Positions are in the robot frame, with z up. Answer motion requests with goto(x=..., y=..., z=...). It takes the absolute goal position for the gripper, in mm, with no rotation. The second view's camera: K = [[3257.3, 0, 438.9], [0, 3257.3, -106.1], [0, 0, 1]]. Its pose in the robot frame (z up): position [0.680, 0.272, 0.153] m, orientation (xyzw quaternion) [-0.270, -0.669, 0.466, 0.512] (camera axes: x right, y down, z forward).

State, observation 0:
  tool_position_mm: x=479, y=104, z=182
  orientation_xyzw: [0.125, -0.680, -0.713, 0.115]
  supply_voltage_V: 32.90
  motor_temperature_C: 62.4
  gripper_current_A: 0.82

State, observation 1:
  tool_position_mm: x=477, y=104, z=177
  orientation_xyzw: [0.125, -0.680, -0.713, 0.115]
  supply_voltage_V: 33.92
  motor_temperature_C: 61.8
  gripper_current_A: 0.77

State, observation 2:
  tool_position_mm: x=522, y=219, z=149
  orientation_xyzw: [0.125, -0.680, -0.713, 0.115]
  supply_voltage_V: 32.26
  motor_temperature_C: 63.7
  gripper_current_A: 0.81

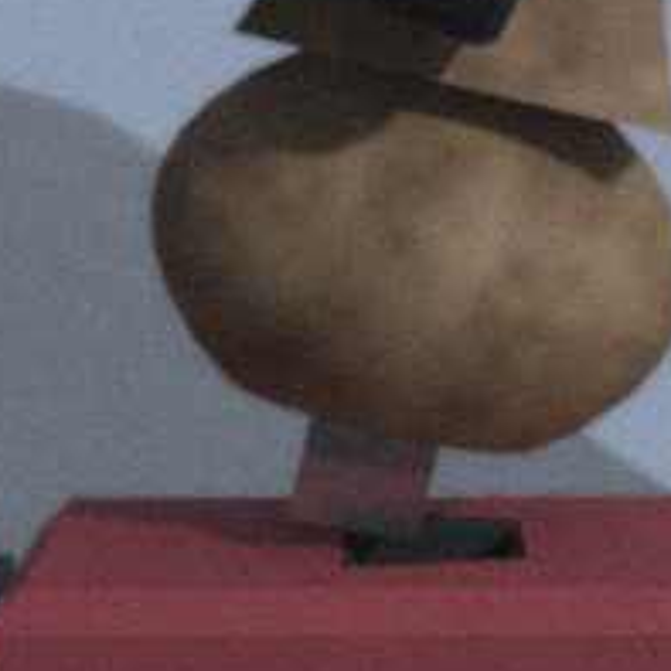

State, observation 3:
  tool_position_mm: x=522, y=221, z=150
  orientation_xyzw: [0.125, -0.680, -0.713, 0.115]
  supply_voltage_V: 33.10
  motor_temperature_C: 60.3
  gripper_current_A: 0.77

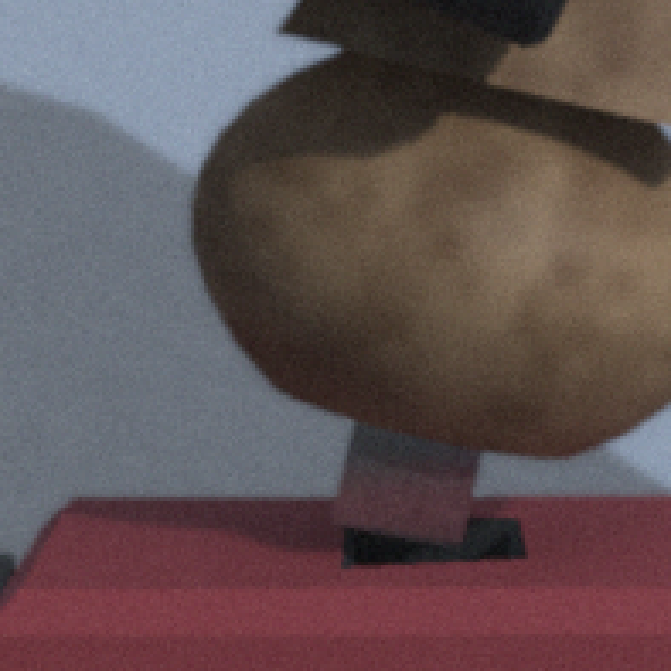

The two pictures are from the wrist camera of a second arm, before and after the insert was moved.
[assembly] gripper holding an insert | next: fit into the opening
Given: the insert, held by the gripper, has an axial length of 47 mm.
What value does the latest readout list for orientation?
[0.125, -0.680, -0.713, 0.115]
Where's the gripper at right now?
x=522, y=221, z=150
